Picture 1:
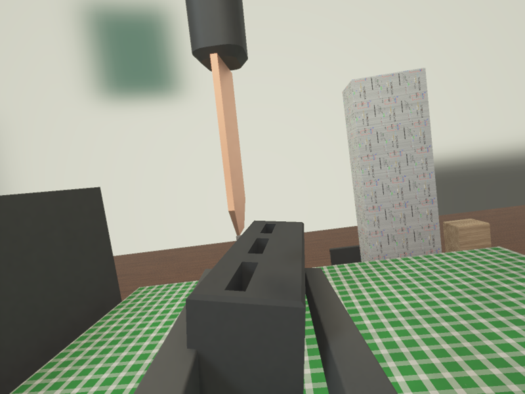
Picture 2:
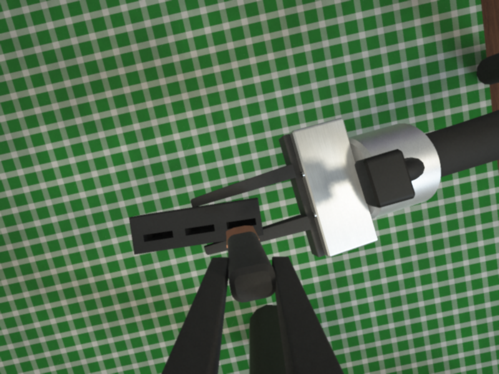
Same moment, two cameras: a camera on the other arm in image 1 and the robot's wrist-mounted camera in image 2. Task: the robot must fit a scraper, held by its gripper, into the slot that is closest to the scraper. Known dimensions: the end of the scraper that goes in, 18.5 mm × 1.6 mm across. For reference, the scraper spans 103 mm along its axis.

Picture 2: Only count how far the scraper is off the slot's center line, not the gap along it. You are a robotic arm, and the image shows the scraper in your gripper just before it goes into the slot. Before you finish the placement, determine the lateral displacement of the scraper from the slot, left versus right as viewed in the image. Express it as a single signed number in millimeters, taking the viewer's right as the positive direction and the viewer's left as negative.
-1 mm
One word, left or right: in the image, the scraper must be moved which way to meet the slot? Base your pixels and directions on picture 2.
right
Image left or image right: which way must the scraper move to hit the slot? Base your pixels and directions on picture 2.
Image right
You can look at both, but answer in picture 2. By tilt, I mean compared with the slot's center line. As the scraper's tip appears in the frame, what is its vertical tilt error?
Tip tilted up
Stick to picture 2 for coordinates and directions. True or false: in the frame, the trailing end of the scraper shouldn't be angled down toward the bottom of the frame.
True
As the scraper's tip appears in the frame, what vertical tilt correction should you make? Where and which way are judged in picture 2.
Tip tilted down
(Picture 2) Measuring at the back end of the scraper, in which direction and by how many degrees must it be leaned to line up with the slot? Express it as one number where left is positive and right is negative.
+4°
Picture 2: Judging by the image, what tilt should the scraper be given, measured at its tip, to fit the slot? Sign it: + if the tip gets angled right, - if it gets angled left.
4°
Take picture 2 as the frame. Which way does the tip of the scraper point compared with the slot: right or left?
Left
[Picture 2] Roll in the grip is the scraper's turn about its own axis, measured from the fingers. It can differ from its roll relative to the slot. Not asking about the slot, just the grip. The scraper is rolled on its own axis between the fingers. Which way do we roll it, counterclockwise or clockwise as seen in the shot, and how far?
Clockwise, 10°
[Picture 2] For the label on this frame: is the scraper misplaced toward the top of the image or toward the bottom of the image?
Bottom
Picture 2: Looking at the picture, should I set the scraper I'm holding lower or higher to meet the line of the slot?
higher
